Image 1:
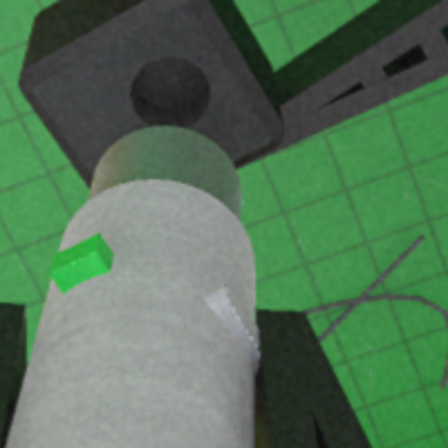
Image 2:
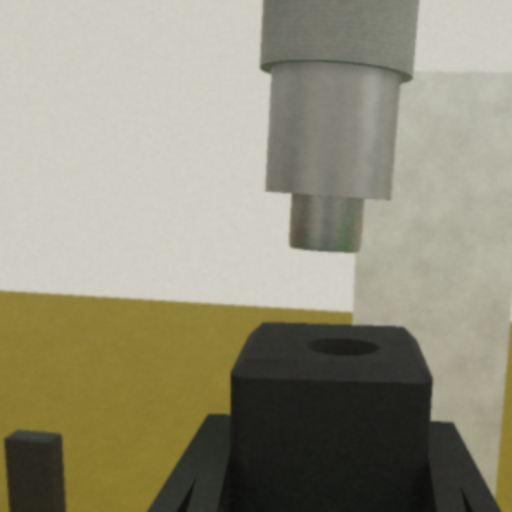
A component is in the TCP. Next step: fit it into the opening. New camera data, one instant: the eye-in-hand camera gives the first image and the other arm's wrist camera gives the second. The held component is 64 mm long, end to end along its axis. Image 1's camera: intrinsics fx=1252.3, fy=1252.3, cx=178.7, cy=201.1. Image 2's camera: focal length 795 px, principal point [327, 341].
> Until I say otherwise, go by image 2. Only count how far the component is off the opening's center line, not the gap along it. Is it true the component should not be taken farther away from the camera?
Yes
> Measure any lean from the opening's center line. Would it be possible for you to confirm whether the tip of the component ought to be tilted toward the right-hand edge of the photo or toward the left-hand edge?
It ought to be tilted toward the right-hand edge.
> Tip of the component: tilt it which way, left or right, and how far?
2° to the right
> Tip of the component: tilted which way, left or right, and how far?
2° to the left
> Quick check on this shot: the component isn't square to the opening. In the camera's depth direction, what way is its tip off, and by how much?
Toward the camera, 3°
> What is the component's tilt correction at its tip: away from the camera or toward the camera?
The tip needs 3° away from the camera.
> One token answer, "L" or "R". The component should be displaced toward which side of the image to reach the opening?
R
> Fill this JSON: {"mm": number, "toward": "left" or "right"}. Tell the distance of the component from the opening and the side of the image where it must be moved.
{"mm": 3, "toward": "right"}
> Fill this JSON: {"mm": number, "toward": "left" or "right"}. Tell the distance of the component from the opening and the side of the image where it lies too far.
{"mm": 3, "toward": "left"}
